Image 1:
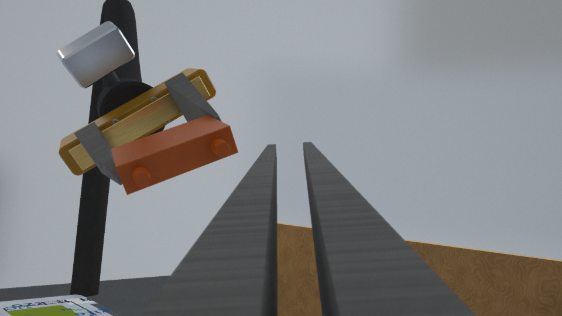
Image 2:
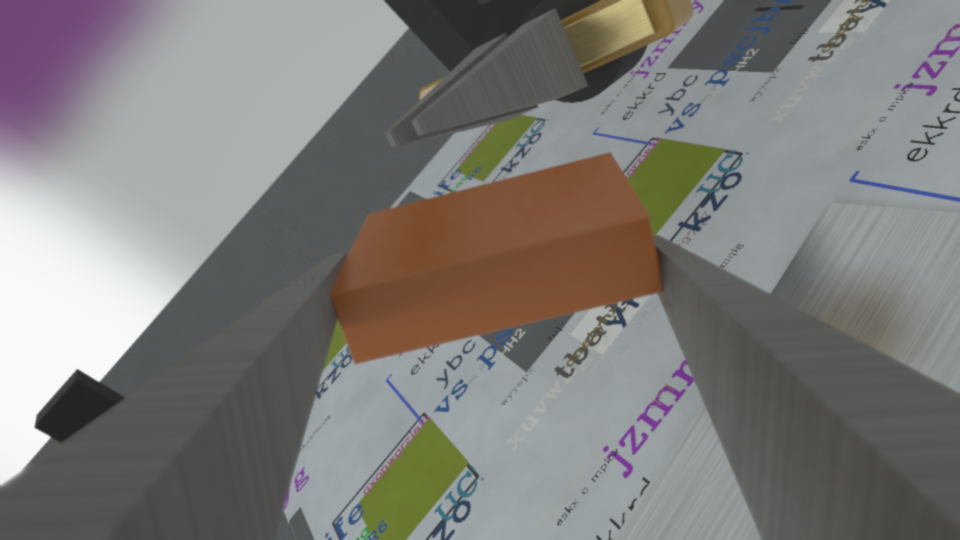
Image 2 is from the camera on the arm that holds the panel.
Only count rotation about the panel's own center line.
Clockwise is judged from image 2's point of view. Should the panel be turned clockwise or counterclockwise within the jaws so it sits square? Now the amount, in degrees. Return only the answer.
Clockwise, 11°
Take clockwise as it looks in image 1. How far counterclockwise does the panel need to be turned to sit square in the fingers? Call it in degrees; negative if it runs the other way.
11
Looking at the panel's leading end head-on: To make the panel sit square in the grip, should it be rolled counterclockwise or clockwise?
Counterclockwise
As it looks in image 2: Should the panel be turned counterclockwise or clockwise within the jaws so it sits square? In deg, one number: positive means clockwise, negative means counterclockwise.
11
